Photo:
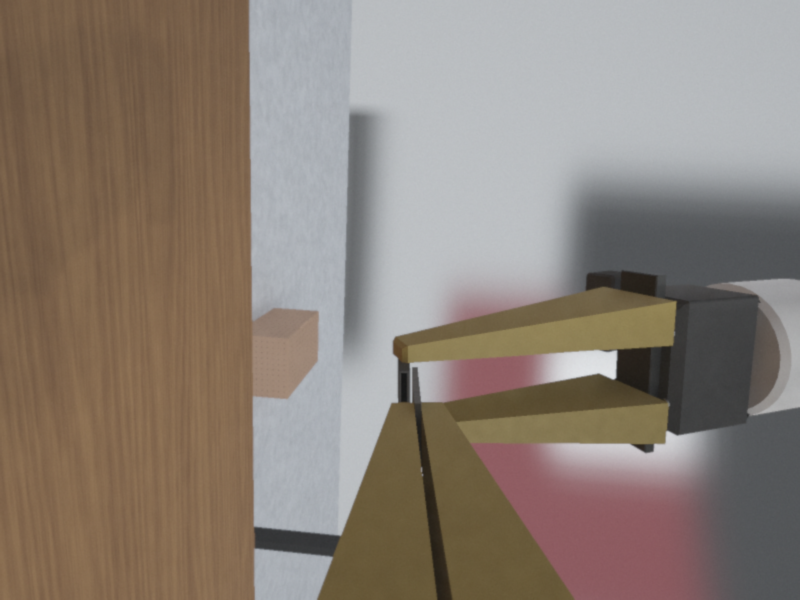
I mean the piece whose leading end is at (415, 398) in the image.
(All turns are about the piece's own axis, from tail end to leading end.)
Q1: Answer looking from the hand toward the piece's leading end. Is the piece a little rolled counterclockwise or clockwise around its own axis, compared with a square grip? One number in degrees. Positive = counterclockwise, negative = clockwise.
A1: 0.0
